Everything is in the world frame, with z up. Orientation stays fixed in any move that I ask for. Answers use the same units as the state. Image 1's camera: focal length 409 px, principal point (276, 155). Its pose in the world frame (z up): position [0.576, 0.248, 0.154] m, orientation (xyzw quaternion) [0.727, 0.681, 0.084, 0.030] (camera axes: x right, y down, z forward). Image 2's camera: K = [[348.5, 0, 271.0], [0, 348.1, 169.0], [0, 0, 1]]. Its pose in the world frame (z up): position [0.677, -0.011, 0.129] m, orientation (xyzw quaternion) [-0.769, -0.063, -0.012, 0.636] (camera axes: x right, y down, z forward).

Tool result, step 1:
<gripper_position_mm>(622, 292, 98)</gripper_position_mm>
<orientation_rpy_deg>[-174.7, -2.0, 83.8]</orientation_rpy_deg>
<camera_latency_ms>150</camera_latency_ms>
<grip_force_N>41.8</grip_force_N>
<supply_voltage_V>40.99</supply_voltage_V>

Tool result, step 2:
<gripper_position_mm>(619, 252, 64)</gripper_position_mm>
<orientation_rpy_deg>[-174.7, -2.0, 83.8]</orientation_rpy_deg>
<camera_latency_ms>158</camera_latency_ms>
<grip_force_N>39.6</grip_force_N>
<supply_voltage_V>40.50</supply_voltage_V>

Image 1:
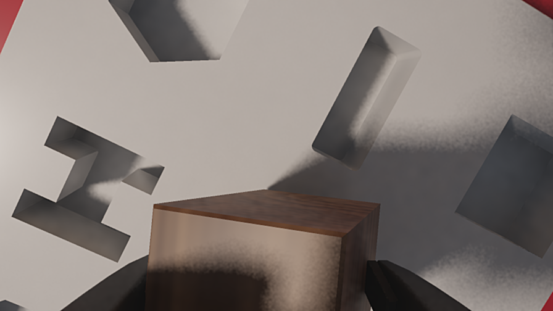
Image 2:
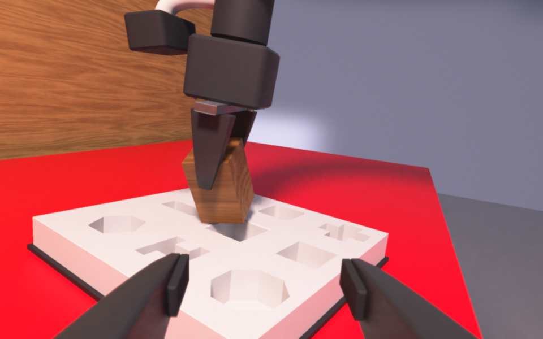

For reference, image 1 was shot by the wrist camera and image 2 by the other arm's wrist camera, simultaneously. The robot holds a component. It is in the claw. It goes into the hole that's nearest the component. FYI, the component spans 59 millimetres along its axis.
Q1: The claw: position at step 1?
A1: (622, 292, 98)

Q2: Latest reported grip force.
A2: 39.6 N

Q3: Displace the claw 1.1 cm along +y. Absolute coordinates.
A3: (619, 263, 64)
